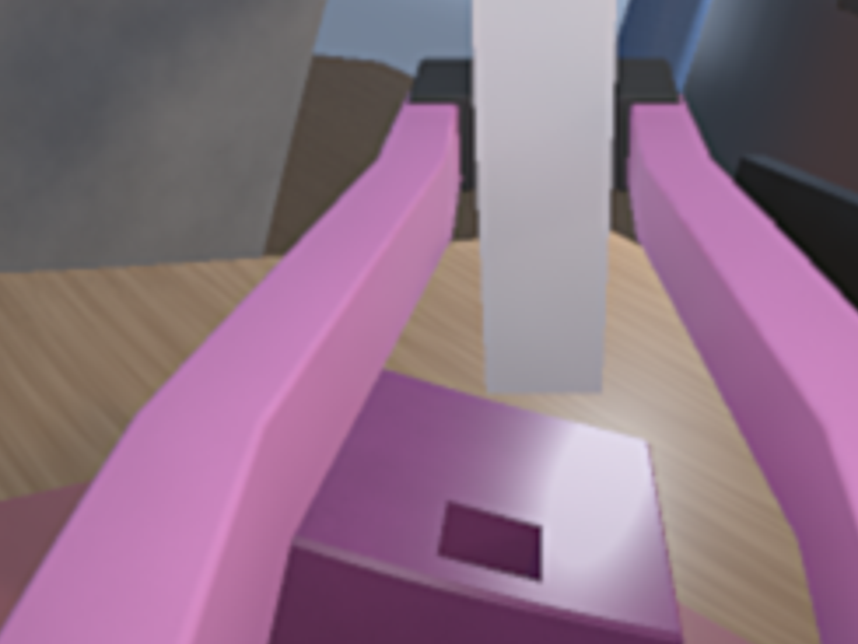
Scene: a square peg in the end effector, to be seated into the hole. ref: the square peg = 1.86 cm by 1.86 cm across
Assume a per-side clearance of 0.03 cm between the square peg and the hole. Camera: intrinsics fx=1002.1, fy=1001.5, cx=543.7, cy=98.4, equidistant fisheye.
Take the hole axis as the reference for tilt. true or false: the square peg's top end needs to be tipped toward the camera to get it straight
false

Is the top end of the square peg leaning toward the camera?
Yes

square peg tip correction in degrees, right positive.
-14

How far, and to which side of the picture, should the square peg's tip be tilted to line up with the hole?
14° to the left

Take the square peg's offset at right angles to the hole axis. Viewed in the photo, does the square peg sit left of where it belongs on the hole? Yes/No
Yes

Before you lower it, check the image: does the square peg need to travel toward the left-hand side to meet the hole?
No
